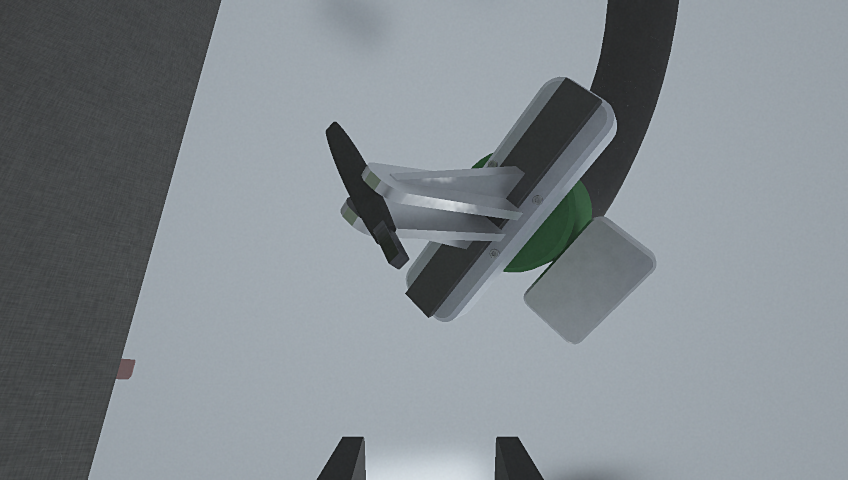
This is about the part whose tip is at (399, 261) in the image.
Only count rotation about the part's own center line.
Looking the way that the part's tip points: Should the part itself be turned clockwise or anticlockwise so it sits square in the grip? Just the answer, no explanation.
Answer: clockwise
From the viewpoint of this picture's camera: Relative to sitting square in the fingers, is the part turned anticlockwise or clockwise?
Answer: clockwise
